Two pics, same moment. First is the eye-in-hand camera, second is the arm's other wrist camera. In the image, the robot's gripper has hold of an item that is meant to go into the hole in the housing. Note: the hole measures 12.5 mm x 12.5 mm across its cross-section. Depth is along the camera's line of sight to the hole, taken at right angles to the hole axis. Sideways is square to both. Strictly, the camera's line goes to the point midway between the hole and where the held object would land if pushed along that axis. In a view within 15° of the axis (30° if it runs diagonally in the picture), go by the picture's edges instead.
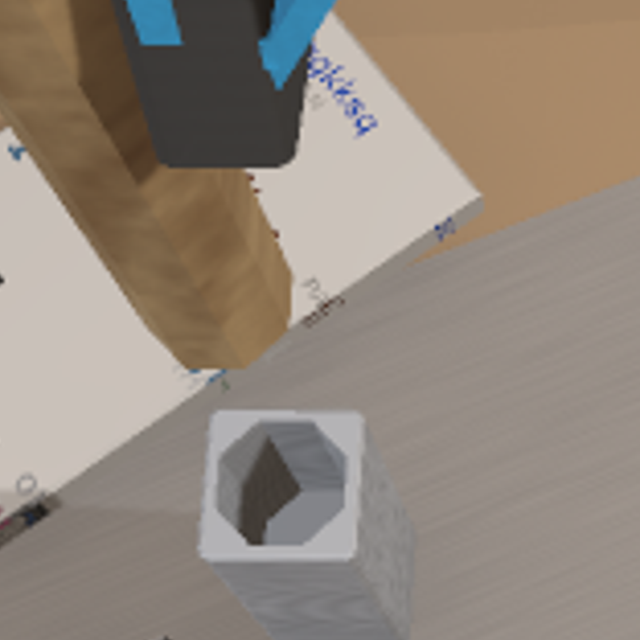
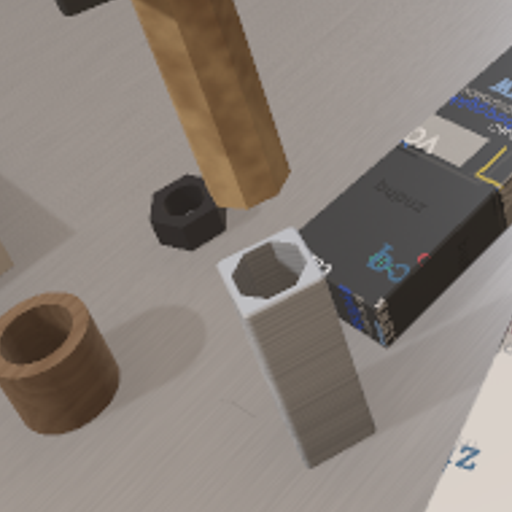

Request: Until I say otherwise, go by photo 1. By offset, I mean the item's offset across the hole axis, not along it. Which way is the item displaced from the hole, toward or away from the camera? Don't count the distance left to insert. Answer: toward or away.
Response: away
